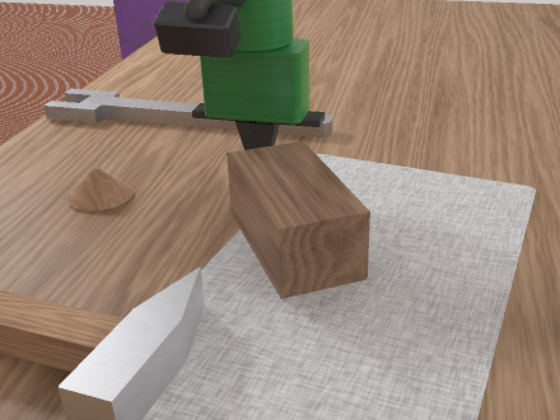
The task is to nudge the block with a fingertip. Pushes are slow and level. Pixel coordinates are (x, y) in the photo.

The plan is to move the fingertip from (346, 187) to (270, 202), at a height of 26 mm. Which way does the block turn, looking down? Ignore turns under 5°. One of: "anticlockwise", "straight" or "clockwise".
anticlockwise
